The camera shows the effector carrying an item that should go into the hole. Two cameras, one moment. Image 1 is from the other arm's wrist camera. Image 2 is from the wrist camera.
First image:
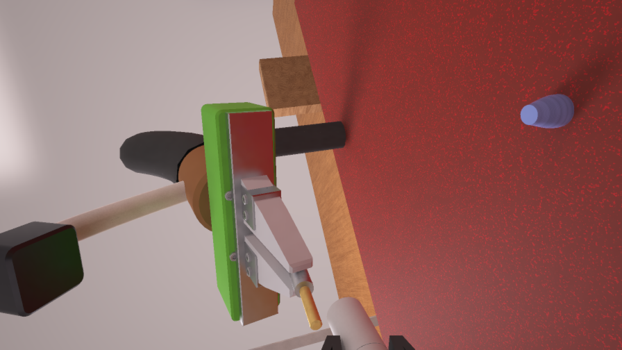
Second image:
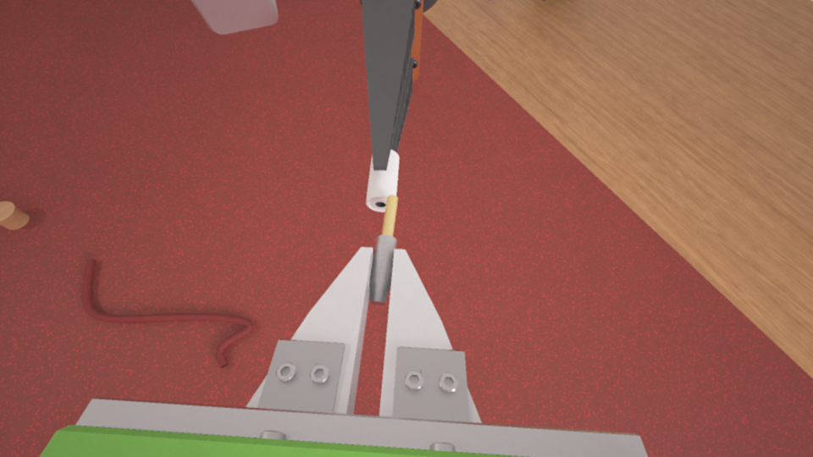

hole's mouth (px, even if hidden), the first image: [344, 312]
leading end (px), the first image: [316, 326]
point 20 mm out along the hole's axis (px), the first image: [326, 275]
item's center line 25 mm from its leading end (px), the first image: [300, 277]
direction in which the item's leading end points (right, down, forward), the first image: [0.24, 0.33, -0.92]
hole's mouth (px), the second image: [380, 204]
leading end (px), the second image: [392, 196]
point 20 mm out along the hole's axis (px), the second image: [376, 250]
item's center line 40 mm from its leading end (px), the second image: [377, 301]
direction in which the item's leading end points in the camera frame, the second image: [0.11, -0.89, 0.45]
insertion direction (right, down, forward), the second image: [0.06, -0.89, 0.45]
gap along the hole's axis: 1.7 mm
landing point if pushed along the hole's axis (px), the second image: [393, 193]
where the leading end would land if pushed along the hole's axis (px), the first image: [318, 330]

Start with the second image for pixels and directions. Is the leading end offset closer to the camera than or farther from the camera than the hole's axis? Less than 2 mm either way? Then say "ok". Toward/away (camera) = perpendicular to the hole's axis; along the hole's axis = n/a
closer

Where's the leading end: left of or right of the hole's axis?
right

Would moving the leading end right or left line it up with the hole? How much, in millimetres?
left, 4.3 mm

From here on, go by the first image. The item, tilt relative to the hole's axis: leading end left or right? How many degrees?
left, 1 deg

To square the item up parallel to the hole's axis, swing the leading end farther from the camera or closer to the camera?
closer

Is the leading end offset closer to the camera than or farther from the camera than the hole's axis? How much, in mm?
farther, 1.9 mm

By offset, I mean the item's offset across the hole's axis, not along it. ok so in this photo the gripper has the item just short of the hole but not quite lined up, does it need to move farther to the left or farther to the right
farther to the right

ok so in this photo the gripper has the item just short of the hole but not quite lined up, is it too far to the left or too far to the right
too far to the left
